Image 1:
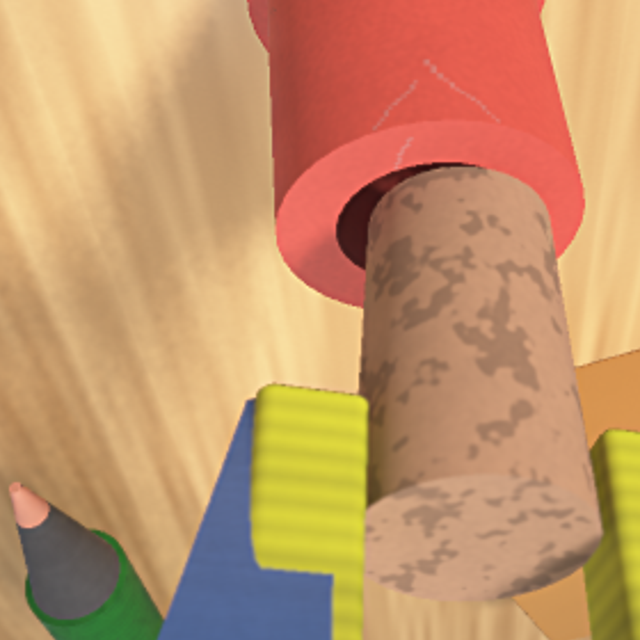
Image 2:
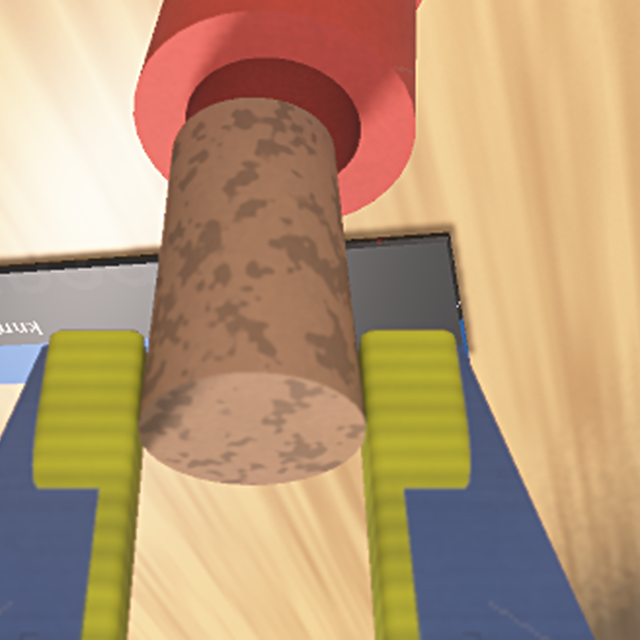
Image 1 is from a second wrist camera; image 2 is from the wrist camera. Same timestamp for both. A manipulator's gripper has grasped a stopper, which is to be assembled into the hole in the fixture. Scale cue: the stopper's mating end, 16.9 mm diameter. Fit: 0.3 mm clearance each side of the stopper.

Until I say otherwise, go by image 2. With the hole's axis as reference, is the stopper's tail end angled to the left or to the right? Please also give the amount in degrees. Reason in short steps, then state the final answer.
Leading end at (253, 156)
20 mm back along its center line: (252, 329)
If it were straight, that would be at (225, 319)
The difference has a component of 28.5 px to the right
At about 11.86 px/mm, that's 28.5 / 11.86 = 2.4 mm
Its tail end leans asin(2.4 / 20) = 7° that way, so its leading end points to the left
So: Right, 7 degrees

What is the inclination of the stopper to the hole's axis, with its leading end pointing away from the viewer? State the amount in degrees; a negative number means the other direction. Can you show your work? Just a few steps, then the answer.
If it were straight, the stopper would be seen about 44° from end-on
It's seen about 47° from end-on
Its tail end leans 47 - 44 = 3° away from the viewer, so its leading end points toward the viewer
So: -3

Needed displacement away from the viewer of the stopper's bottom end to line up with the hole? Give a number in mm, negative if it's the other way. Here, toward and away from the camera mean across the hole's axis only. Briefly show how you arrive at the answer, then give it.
Image 2: leading end at (253, 156), hole at (272, 128)
Image 1: leading end at (459, 231), hole at (432, 225)
Let g be the gap along the axis, d the offset away from image 2's camera, and s the offset to the right in image 2
s ≈ -1.4 mm
In image 2 it looks 3.1 mm out along the axis: 0.67 g + 0.74 d + 0.01 s = 3.1
In image 1 it looks 0.9 mm out along the axis: 0.8 g - 0.54 d - 0.28 s = 0.9
Solving: g = 2.2 mm, d = 2.3 mm
So: -2.3
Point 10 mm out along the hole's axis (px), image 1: (446, 318)
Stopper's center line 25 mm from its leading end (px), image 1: (472, 484)
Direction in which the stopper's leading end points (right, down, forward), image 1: [-0.06, -0.70, 0.72]
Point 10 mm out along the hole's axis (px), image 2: (261, 200)
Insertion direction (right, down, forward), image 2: [0.11, -0.68, 0.73]
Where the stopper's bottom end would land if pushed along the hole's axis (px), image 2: (256, 142)
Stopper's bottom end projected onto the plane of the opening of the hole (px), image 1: (456, 212)
